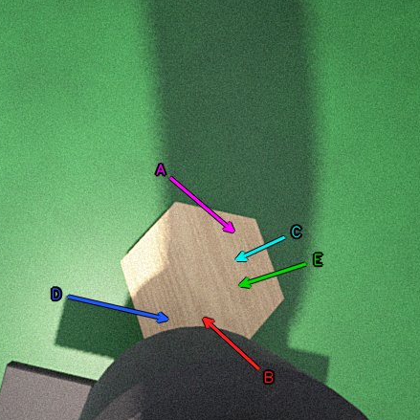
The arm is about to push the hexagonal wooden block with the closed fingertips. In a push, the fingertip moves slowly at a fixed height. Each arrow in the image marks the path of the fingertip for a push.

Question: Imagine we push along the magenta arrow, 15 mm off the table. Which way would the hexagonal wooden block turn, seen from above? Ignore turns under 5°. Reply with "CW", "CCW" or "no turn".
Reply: CW
